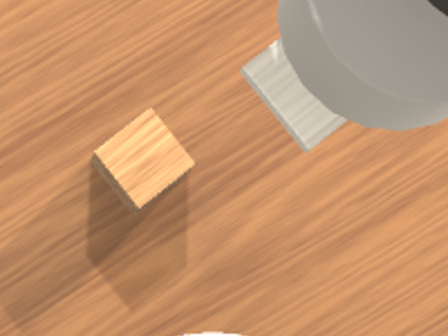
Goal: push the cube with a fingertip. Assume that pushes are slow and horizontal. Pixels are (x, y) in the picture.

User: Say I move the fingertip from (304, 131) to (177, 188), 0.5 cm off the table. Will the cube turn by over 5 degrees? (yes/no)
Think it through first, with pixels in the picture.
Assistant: In the picture, it goes mostly left.
The center of mass is at (142, 162).
The push's line passes below the center of mass.
Pushing left, below the center of mass, turns it clockwise.
Answer: yes
